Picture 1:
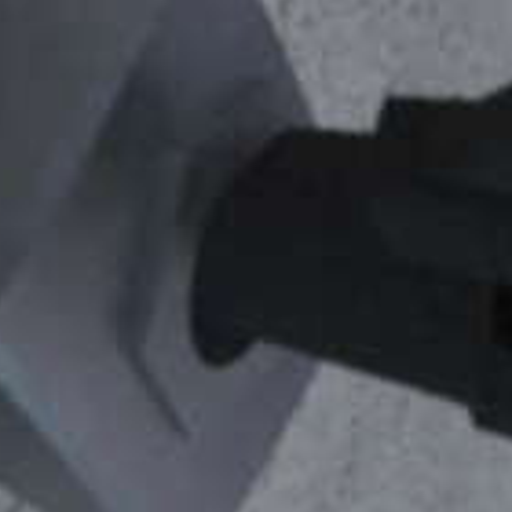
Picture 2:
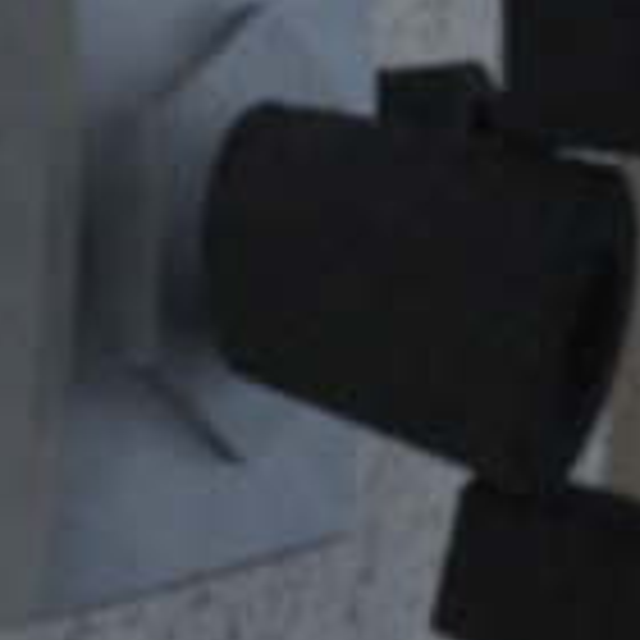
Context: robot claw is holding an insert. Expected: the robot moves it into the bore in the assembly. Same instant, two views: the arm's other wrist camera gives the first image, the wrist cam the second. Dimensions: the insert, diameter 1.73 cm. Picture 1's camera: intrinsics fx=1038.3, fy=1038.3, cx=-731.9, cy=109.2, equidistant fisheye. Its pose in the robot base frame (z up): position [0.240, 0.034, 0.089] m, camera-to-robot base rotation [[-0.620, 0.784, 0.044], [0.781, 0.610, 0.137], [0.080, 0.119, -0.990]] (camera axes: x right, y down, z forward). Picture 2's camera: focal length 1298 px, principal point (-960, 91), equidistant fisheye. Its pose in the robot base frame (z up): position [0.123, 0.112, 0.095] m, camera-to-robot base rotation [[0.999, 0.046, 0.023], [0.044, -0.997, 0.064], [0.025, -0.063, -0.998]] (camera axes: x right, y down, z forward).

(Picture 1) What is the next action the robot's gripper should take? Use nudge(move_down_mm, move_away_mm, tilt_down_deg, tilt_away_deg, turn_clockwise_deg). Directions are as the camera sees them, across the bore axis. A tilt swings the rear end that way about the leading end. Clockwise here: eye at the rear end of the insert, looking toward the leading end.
nudge(3.2, -1.0, 3, 10, 0)

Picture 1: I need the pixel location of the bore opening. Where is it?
(245, 264)

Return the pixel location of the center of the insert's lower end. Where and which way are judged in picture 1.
(290, 236)

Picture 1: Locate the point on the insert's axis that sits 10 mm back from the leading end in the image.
(379, 252)

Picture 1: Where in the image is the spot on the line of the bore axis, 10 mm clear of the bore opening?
(338, 293)

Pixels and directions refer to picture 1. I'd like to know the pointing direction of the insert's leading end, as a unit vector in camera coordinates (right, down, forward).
[0.08, -0.03, 1.00]

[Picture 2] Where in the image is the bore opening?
(271, 235)

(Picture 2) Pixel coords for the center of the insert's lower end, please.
(283, 245)

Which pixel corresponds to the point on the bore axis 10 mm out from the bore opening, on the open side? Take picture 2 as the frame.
(388, 238)

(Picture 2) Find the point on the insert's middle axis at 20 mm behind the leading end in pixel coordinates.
(539, 320)

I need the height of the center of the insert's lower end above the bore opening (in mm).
3 mm

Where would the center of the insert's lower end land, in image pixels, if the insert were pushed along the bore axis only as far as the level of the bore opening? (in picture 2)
(246, 244)

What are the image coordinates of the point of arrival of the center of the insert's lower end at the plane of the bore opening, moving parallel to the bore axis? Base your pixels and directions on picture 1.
(260, 227)
